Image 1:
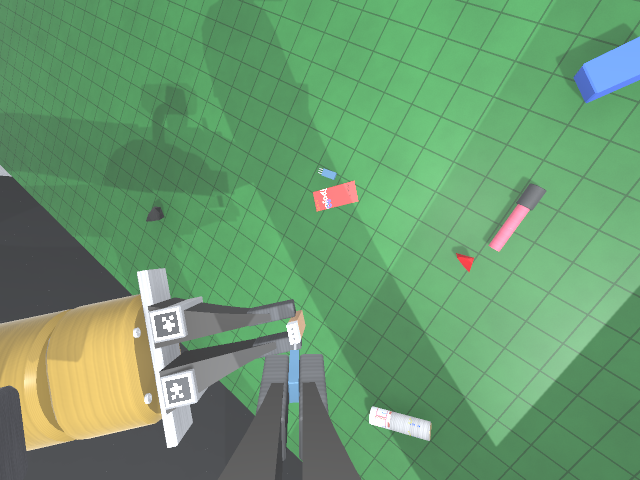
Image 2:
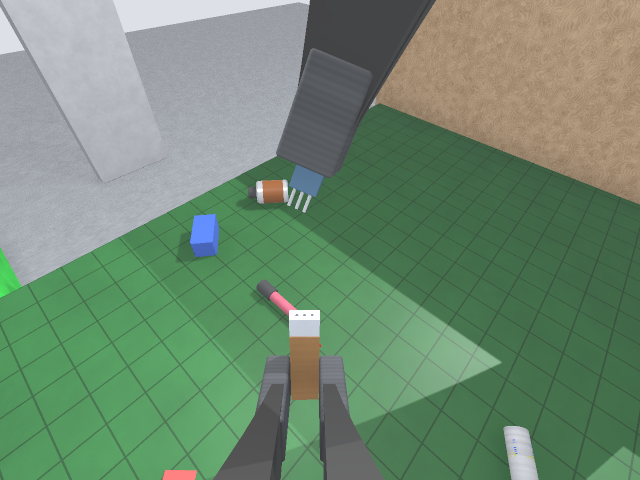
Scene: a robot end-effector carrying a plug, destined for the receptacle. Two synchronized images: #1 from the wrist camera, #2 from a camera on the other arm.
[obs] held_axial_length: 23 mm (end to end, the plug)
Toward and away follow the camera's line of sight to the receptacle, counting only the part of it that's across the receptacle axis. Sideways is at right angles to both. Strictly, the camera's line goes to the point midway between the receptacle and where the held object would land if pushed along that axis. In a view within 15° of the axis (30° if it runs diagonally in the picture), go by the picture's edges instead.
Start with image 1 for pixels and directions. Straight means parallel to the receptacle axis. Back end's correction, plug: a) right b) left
b
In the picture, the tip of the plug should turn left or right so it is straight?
right
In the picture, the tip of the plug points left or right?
left
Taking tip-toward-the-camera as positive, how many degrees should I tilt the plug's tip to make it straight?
-17 degrees
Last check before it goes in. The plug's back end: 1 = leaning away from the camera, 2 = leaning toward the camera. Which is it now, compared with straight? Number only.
1
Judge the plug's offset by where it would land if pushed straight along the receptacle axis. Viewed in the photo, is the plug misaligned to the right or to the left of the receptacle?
Right
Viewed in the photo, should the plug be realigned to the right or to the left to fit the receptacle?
Left
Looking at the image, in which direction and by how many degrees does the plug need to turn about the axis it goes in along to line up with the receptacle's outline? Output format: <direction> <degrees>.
counterclockwise 11
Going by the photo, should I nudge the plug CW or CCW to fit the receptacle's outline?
Nudge it 11° CCW.
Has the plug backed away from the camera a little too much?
No
